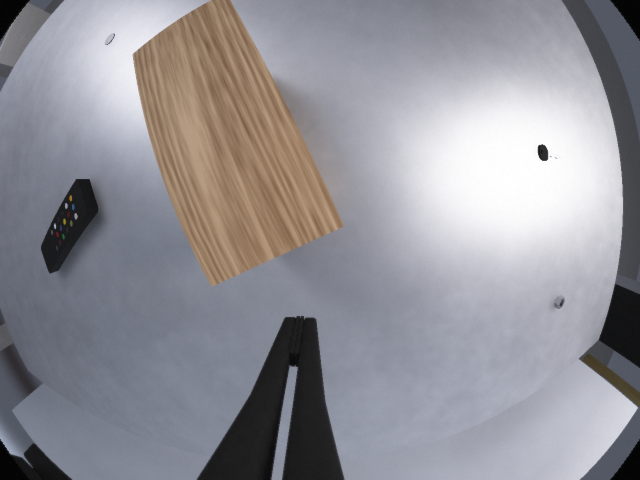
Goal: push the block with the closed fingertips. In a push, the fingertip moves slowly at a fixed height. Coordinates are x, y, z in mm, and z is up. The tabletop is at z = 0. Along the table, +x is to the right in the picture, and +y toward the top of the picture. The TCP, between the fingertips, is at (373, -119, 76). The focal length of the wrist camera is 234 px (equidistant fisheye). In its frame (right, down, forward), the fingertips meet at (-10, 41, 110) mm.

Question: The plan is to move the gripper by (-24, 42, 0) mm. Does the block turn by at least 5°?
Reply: No
